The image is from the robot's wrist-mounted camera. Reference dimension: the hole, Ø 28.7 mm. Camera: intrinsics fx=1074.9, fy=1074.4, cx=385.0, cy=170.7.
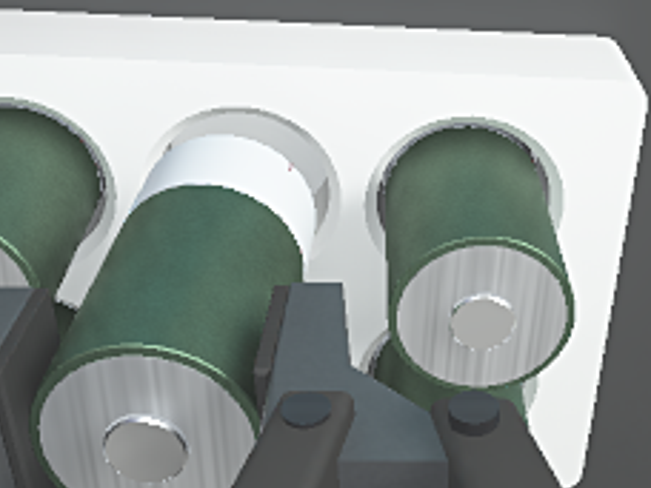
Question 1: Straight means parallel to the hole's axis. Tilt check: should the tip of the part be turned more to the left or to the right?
left

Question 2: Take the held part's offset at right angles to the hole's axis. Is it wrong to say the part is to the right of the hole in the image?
Yes

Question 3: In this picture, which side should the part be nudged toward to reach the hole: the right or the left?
It should be nudged toward the right.

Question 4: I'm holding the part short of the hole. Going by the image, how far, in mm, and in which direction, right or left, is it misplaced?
1.3 mm, left

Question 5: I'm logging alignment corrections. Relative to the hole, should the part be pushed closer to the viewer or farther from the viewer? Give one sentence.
It should be pushed farther from the viewer.

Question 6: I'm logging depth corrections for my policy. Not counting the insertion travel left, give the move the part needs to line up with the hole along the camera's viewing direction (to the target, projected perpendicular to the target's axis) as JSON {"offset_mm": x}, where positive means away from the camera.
{"offset_mm": 5.2}
